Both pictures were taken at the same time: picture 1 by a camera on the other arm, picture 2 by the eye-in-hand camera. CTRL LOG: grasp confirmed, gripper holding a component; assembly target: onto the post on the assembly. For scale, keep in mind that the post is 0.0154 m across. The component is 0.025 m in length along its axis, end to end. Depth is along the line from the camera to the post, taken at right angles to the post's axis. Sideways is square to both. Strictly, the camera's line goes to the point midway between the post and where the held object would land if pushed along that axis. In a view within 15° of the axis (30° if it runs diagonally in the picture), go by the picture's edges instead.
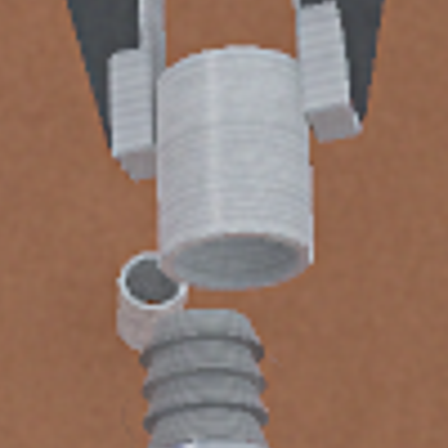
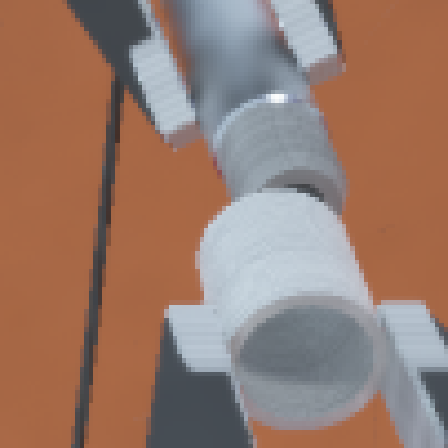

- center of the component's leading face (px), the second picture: (272, 254)
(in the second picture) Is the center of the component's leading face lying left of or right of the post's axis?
left
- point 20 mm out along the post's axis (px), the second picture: (327, 287)
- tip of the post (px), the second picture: (296, 209)
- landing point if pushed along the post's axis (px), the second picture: (260, 222)
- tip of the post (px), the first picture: (199, 326)
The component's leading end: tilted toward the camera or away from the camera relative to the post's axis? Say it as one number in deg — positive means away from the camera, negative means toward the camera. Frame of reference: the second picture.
+1
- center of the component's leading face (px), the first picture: (235, 262)
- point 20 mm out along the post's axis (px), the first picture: (191, 183)
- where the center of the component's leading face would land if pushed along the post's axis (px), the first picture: (239, 325)
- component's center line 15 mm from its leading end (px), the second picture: (290, 316)
